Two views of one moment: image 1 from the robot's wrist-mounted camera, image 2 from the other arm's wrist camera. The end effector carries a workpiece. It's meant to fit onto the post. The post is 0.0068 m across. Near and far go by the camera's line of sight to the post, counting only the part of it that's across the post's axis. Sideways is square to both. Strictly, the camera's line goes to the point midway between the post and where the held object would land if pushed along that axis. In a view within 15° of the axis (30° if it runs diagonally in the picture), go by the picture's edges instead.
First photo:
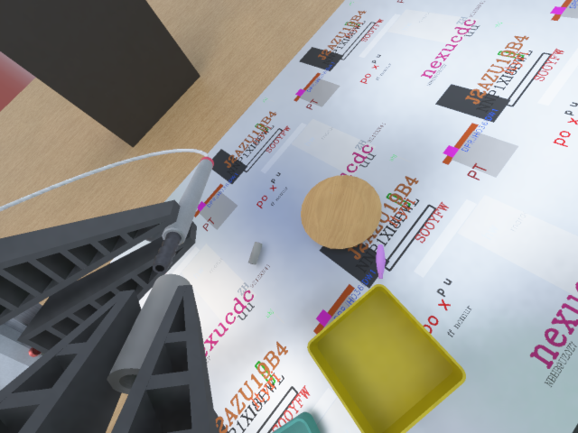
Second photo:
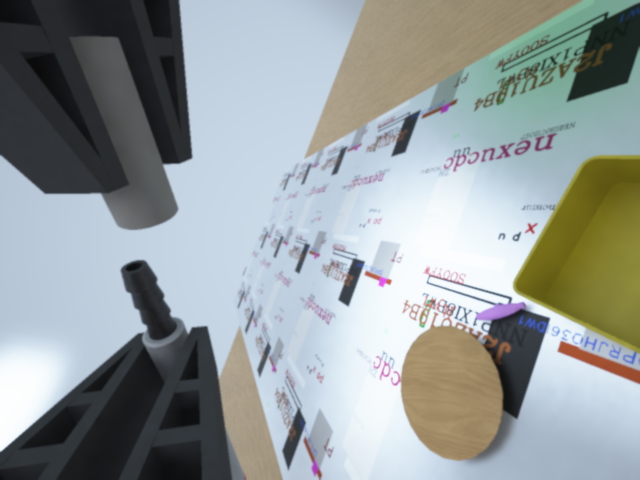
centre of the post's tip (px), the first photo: (159, 268)
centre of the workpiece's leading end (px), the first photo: (173, 286)
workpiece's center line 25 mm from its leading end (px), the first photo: (146, 352)
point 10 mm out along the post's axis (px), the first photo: (151, 287)
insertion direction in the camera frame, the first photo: [-0.12, -0.51, 0.85]
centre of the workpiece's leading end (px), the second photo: (148, 215)
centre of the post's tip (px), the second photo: (134, 266)
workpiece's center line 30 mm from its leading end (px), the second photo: (82, 59)
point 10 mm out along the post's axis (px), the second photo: (116, 227)
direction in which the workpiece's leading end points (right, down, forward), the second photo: [0.04, 0.83, 0.56]
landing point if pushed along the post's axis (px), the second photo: (162, 250)
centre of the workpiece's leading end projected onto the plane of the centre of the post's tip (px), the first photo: (179, 268)
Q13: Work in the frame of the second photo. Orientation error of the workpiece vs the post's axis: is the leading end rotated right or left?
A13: right
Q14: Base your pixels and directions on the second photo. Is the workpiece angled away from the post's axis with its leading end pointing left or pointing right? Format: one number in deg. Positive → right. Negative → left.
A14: 2
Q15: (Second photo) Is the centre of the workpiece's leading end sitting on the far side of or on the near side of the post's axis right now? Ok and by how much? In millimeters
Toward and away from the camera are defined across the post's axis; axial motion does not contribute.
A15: far side, 3.3 mm
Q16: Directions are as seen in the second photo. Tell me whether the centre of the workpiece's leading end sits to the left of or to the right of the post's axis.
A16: right
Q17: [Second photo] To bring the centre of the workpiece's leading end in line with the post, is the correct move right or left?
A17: left
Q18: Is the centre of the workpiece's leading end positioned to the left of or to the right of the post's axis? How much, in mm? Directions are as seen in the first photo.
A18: right, 6.9 mm
